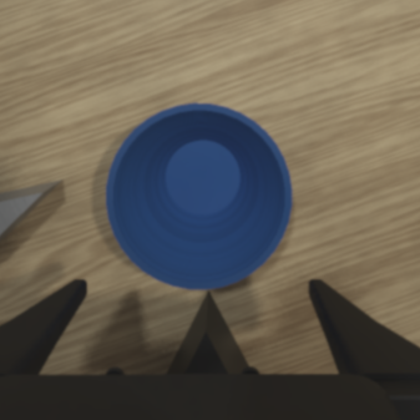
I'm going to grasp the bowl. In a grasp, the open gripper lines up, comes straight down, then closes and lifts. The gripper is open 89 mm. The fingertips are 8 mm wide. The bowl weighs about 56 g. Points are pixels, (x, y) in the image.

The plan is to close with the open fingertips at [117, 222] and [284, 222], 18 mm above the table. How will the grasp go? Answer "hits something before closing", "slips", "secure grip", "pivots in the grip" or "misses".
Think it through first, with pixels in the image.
Way in: clear.
The fingers overlap it by 21 mm from their tips.
Width at the pads: 80 mm
Once gripped, the pads press on it about 20° from head-on.
Weight: about 56 g
Center of mass: [201, 184], 20 mm horizontally from the middle of where it's gripped
The pads can hold that.
Answer: secure grip
